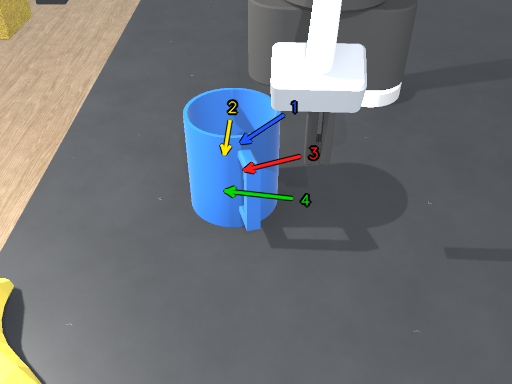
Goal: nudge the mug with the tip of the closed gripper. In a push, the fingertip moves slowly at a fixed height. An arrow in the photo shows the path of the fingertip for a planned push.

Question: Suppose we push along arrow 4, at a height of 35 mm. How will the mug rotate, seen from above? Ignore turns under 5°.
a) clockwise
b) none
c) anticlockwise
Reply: a
